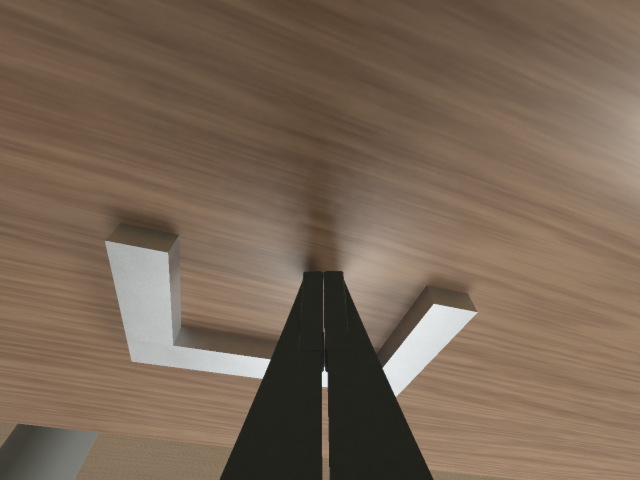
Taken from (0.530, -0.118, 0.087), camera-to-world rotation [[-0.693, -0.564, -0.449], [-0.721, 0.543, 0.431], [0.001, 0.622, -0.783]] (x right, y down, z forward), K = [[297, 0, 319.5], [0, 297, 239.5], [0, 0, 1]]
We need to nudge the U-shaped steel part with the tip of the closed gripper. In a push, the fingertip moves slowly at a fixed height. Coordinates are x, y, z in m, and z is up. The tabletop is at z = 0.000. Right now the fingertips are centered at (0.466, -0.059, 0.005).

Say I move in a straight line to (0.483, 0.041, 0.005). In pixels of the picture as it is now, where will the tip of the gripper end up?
(160, 359)

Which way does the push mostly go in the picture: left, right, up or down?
left

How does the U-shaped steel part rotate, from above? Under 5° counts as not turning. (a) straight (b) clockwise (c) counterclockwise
c

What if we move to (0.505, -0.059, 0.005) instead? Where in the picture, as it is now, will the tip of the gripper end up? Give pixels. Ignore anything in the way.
(244, 225)

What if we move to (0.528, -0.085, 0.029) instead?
(212, 154)

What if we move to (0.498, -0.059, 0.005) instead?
(260, 237)

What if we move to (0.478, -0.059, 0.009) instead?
(300, 273)
